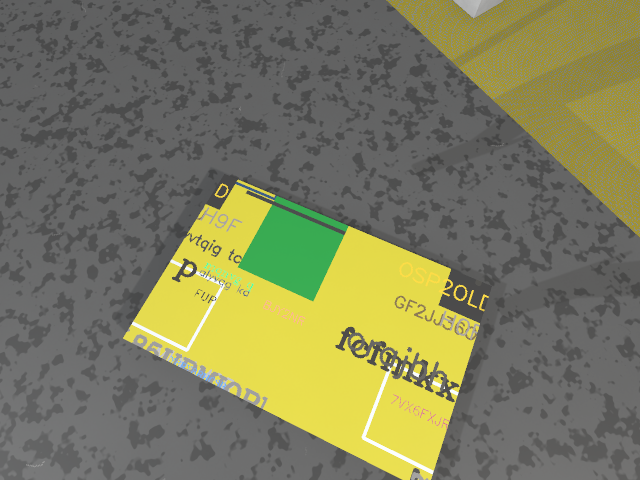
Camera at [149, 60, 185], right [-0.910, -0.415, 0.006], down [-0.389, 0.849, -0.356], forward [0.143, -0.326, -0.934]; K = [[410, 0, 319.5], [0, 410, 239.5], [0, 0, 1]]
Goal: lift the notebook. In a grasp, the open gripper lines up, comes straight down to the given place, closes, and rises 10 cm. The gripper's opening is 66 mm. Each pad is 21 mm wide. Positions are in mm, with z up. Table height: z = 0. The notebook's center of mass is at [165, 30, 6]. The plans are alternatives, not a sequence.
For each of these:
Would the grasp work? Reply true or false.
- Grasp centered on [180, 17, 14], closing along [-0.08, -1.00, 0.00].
false
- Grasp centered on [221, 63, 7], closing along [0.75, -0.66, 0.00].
false
